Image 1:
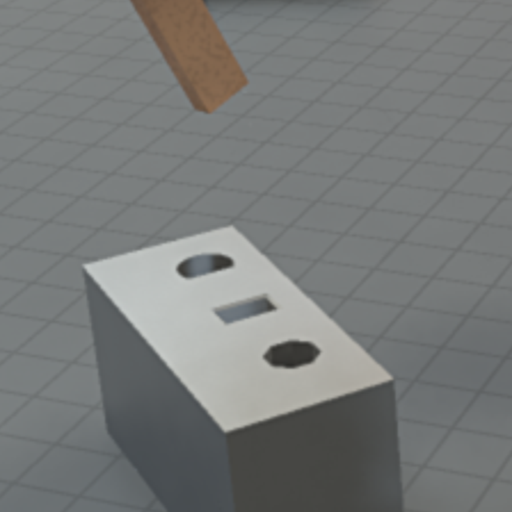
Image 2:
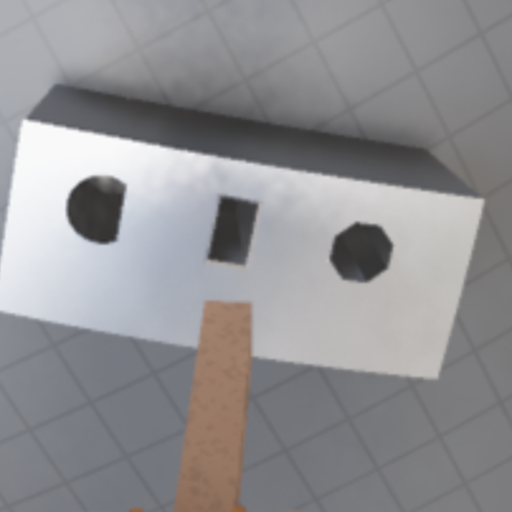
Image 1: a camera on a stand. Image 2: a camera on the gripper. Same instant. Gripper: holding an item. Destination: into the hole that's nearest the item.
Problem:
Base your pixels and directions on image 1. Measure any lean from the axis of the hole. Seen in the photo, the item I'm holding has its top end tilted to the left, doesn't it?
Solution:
Yes
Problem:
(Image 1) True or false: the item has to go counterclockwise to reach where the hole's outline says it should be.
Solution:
False.
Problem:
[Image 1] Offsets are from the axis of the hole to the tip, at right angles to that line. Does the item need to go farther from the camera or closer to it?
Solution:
Closer to the camera, by 3 mm.
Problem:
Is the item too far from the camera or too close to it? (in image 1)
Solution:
Too far from the camera, by 3 mm.
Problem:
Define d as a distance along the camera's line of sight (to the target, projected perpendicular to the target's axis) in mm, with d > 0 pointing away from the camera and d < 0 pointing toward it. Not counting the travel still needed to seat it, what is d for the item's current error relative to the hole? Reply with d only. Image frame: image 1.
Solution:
3
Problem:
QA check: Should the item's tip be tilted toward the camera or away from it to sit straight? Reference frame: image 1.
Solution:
The tip should be tilted 5° toward the camera.
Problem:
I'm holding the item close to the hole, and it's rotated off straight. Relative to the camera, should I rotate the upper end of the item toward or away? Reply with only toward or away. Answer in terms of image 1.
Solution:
away
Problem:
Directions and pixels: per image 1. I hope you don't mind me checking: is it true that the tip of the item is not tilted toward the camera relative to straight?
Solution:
Yes
